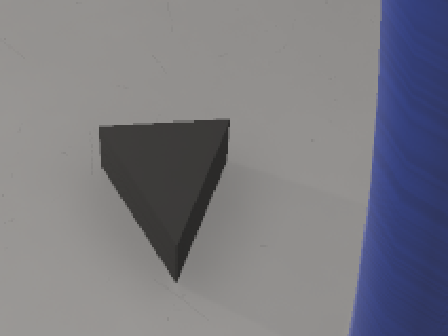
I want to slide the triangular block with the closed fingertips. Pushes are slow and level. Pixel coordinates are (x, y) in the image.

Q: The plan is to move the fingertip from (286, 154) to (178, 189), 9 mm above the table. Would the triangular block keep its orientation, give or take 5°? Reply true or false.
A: false
